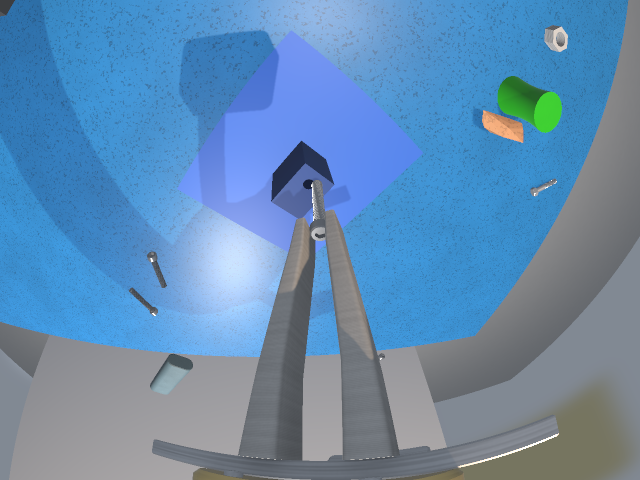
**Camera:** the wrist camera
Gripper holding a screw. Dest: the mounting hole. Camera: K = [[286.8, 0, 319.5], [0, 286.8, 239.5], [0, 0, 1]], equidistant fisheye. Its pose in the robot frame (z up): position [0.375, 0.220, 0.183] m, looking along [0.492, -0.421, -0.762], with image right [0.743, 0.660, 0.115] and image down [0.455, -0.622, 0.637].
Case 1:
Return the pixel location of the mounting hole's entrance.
(308, 184)

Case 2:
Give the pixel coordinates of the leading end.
(316, 184)

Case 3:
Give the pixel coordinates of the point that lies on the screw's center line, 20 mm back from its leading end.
(318, 205)

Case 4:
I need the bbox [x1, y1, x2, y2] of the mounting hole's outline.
[302, 179, 314, 189]

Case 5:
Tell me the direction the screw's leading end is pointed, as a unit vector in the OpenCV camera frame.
[-0.05, -0.68, 0.73]

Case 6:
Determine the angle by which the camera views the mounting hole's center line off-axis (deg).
29

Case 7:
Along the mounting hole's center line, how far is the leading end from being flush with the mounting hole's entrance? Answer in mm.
3.3 mm

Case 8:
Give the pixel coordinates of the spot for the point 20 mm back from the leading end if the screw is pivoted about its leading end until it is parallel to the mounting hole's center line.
(321, 203)

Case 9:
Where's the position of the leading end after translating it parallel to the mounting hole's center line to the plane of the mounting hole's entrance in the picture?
(316, 181)

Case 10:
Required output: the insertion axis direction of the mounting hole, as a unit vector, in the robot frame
[0.00, 0.00, -1.00]

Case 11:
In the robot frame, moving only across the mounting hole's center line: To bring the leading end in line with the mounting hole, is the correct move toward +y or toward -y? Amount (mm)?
4.1 mm -y

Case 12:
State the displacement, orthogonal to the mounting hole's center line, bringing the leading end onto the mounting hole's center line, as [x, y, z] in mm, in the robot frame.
[-2.2, -4.1, 0.0]

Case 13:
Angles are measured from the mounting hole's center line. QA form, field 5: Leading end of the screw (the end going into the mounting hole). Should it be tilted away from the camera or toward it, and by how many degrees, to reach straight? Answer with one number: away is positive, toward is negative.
2°

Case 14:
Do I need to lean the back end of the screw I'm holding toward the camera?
Yes.

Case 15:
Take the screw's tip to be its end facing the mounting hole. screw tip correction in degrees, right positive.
-4

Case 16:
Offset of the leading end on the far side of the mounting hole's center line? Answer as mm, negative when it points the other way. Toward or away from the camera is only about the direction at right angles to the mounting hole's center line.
-0.9

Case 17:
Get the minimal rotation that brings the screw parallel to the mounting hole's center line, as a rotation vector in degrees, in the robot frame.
[-5, 1, 0]
